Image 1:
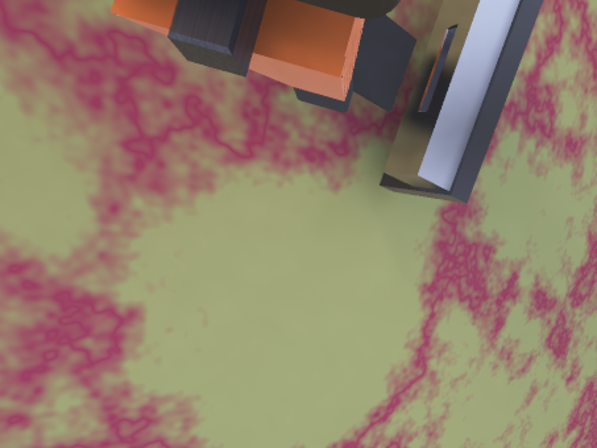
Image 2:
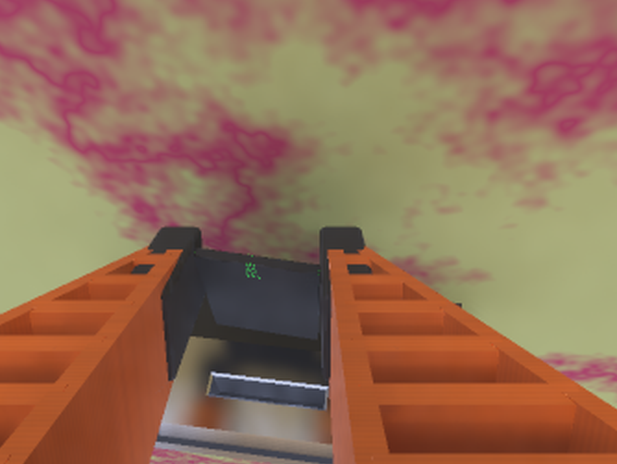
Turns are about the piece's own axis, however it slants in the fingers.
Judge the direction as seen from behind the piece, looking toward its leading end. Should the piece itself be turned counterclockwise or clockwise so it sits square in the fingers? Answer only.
Counterclockwise
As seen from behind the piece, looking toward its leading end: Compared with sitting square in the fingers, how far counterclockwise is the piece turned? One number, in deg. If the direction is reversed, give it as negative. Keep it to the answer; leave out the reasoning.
-9
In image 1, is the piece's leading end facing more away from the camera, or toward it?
Away
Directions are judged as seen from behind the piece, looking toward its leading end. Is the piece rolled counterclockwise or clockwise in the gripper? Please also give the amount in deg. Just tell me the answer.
Clockwise, 9 degrees
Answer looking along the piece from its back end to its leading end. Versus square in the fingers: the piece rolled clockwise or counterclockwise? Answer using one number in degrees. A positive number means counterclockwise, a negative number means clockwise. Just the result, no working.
-9
